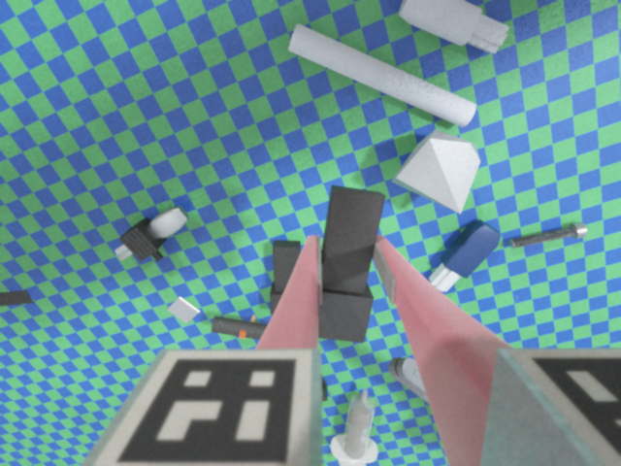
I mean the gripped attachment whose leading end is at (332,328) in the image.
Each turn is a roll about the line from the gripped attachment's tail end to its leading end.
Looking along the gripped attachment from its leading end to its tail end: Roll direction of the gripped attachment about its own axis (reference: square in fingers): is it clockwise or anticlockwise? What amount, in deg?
clockwise, 3 degrees

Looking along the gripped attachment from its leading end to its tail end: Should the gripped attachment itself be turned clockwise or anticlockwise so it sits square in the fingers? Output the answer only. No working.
anticlockwise
